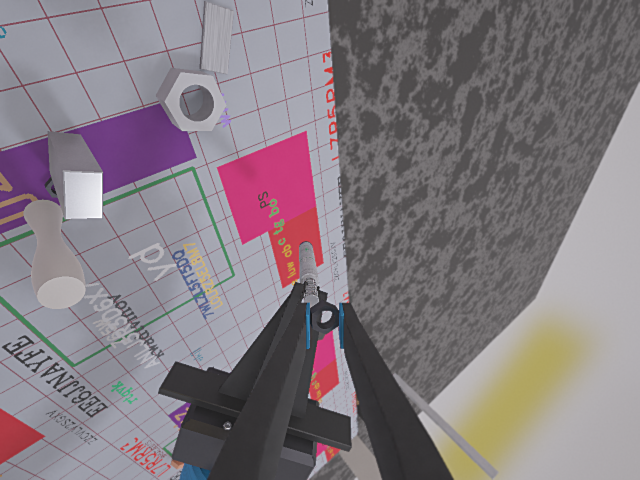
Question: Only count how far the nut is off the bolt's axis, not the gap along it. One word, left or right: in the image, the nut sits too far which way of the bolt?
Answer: right
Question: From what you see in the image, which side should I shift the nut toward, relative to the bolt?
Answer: The left
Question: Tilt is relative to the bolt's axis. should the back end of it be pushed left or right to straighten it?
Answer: left
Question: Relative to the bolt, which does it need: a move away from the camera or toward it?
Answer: toward
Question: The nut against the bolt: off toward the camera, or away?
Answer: away
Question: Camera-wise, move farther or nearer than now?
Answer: Nearer
